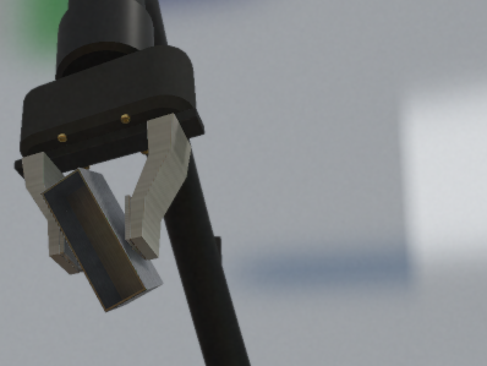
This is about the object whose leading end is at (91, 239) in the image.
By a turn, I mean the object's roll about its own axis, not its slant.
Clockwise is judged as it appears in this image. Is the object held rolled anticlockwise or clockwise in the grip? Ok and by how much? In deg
Anticlockwise, 19.0°

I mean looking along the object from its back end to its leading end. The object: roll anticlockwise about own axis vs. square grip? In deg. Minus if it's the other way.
-19.0
